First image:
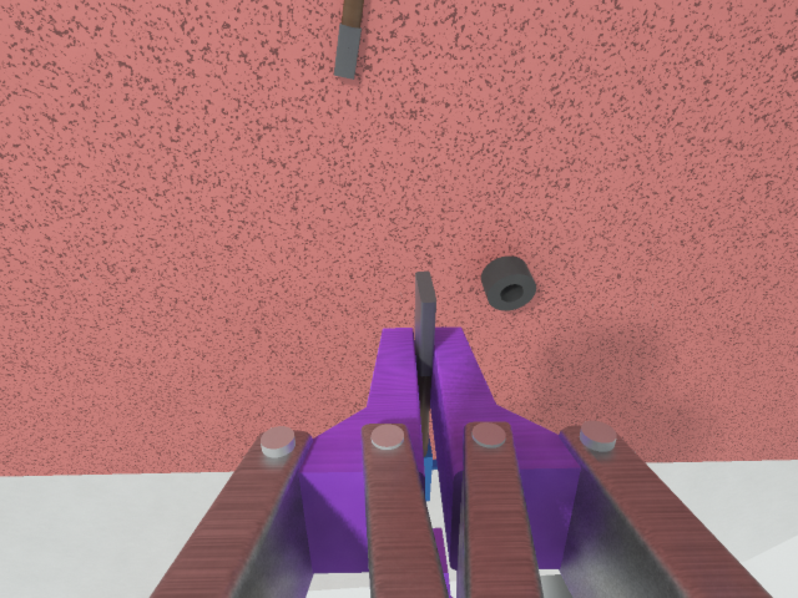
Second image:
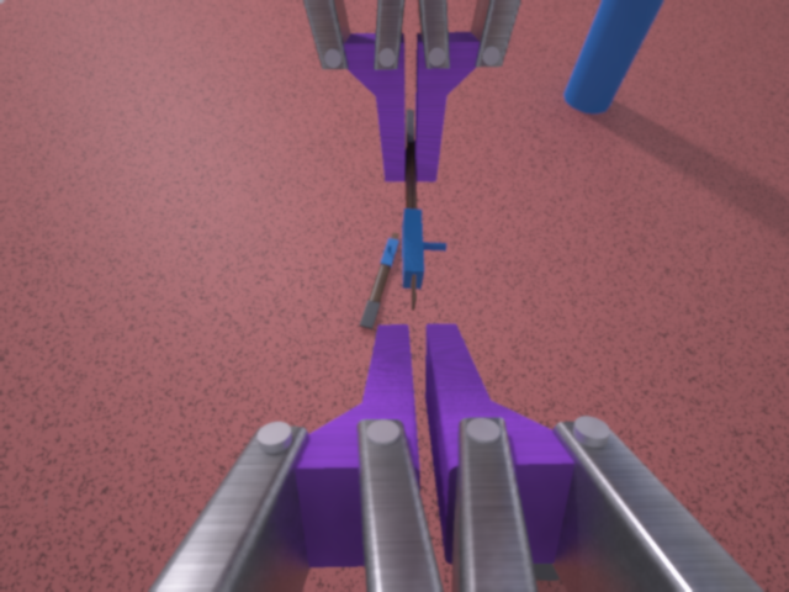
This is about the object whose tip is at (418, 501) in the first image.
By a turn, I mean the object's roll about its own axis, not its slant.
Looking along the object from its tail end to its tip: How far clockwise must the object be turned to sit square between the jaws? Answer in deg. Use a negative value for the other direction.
5
